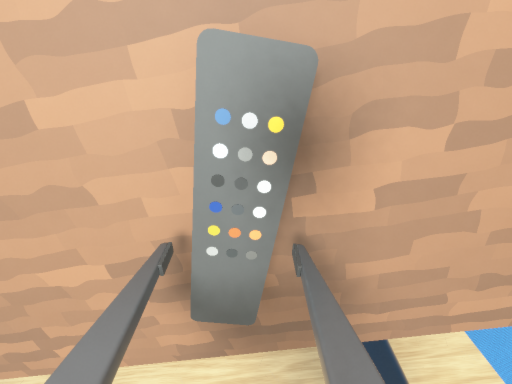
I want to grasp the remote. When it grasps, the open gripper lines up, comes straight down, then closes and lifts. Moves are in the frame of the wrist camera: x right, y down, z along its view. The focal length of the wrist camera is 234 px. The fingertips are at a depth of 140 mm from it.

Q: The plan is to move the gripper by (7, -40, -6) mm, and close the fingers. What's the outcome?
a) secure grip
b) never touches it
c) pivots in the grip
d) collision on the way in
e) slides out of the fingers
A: a
